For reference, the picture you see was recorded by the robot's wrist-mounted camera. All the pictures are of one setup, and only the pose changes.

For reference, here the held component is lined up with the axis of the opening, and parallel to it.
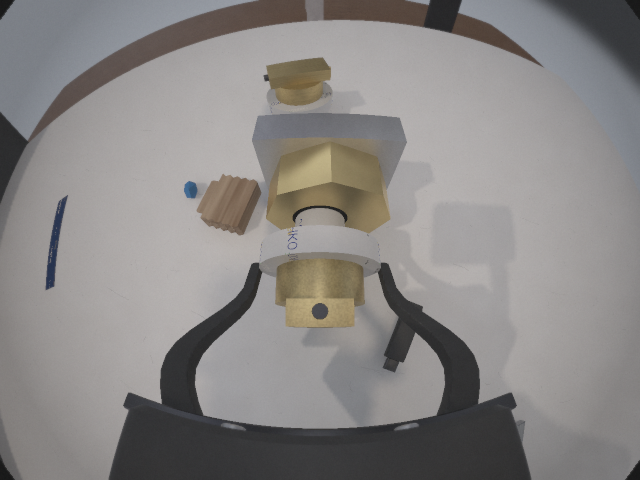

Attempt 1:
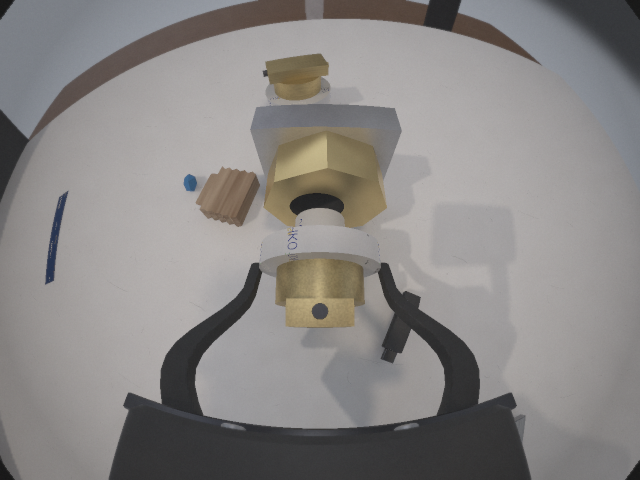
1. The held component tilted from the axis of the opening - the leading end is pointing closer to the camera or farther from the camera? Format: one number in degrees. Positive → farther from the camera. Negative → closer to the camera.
0
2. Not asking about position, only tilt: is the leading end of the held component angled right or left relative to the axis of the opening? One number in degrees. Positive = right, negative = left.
0
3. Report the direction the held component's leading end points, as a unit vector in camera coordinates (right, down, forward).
[0.00, -0.93, 0.36]

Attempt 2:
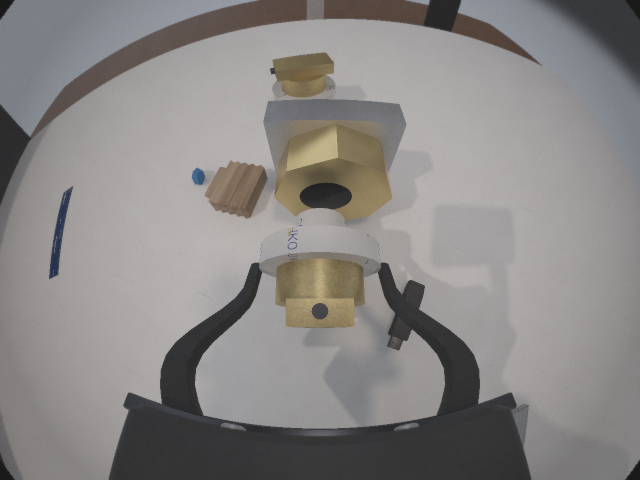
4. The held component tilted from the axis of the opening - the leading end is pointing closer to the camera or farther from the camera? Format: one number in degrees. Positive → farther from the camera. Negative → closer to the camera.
0
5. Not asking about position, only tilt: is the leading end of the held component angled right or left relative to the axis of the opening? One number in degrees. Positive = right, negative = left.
0
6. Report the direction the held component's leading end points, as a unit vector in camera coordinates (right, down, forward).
[0.00, -0.93, 0.36]

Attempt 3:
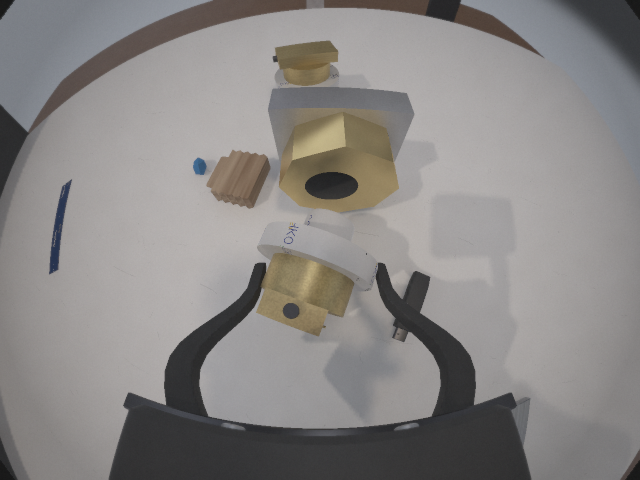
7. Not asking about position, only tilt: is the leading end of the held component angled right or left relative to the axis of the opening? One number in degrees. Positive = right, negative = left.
+19
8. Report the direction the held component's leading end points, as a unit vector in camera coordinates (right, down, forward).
[0.33, -0.89, 0.30]

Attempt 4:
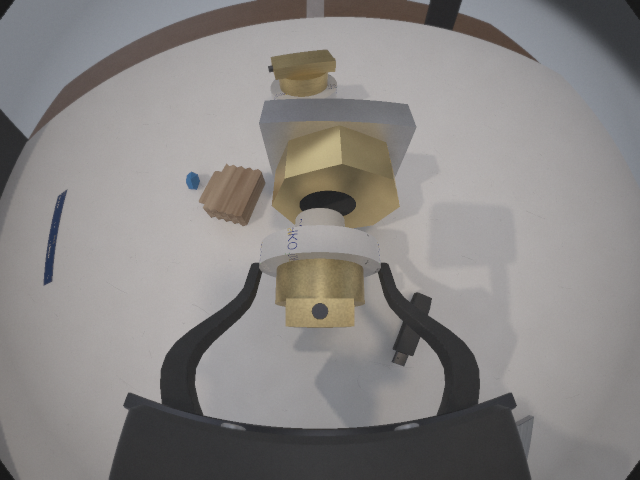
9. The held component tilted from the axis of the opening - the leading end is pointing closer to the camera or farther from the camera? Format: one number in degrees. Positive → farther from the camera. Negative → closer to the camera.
0
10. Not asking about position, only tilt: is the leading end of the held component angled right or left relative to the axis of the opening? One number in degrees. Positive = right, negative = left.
0
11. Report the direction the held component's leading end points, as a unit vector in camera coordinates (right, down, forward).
[0.00, -0.93, 0.36]

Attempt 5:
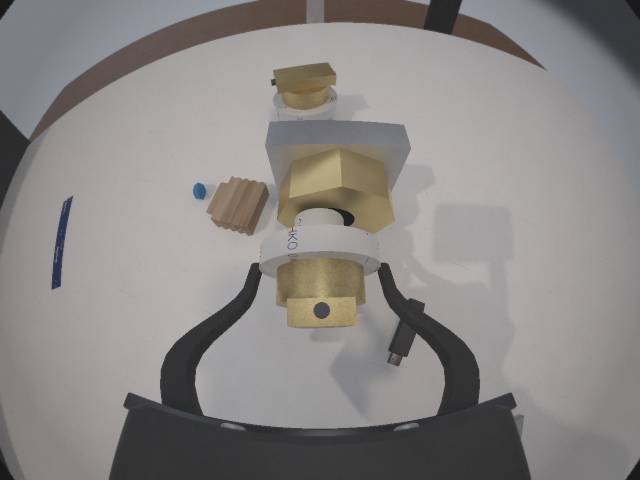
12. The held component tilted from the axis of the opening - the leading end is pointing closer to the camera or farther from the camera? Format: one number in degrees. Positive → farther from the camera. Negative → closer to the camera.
+1
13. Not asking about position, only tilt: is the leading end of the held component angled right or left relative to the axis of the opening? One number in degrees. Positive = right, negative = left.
-1
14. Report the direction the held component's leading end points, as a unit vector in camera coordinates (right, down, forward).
[-0.03, -0.93, 0.37]
